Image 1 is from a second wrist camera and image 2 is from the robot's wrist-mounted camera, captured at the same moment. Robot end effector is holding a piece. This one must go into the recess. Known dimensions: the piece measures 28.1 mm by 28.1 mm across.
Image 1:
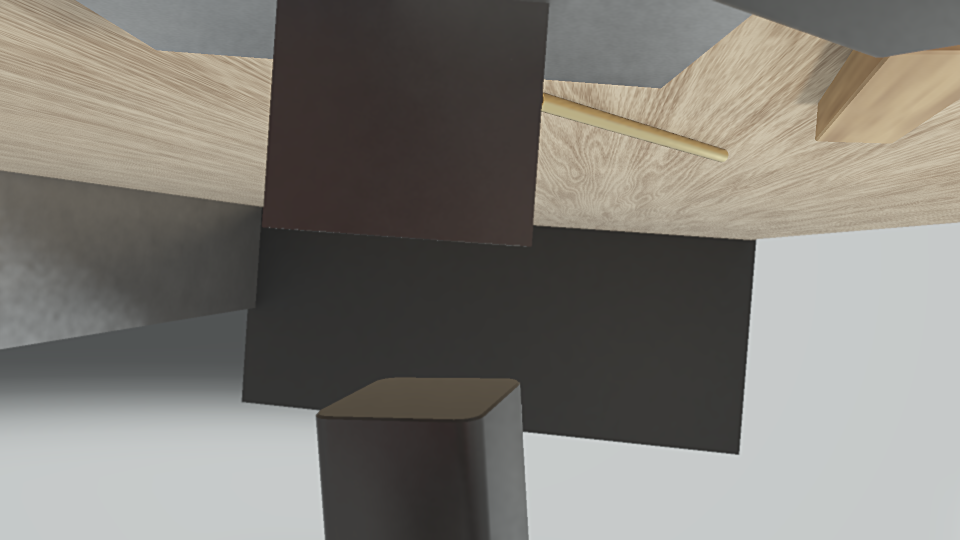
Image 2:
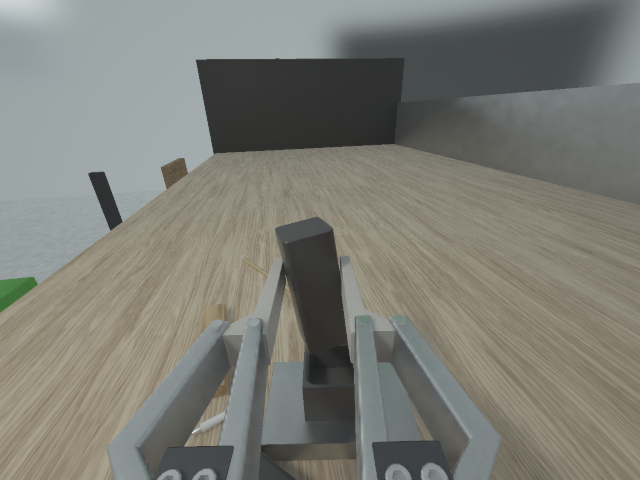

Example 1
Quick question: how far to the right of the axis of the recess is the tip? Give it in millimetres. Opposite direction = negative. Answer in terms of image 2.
-4.4
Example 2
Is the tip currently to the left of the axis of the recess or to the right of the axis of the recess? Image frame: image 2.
left
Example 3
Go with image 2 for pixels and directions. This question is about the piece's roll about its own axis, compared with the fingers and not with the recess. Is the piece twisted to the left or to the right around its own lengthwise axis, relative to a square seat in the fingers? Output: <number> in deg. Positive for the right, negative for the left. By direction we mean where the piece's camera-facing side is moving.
+18
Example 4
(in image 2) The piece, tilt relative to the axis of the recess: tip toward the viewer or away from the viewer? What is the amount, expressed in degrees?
toward, 2 deg
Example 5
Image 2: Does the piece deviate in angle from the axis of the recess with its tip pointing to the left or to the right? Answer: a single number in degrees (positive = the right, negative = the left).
+8
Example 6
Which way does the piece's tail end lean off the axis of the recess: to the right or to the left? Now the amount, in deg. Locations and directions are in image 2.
left, 8 deg
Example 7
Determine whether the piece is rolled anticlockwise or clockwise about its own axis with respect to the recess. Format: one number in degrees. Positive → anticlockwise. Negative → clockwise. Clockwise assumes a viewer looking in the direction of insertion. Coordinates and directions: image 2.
+18
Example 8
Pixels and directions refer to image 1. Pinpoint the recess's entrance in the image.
(407, 237)
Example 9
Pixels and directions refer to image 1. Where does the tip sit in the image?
(422, 395)
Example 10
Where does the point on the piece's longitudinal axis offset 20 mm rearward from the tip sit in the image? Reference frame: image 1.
(430, 511)
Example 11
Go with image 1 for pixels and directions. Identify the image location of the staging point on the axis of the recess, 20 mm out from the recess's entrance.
(399, 356)
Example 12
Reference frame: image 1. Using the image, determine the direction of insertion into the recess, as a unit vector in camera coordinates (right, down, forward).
[0.07, -1.00, -0.02]
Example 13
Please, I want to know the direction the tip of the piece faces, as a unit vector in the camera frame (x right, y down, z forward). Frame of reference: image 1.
[-0.06, -1.00, -0.06]
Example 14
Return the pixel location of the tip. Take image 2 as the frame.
(323, 334)
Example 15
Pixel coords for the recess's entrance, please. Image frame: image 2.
(331, 361)
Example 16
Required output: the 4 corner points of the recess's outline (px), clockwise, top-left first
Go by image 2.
(309, 344), (351, 343), (356, 381), (307, 382)
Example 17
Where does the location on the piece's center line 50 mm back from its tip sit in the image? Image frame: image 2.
(310, 269)
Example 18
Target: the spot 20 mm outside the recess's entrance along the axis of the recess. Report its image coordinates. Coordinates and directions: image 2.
(330, 340)
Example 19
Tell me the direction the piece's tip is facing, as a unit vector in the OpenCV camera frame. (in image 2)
[0.16, 0.91, 0.39]
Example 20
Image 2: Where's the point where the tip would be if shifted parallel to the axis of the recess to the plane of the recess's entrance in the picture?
(324, 362)
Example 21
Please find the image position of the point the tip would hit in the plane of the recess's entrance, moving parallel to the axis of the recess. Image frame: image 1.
(434, 239)
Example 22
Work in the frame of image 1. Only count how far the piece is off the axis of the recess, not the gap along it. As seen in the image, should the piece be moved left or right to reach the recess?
Left
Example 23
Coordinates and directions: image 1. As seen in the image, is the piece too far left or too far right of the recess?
Too far right
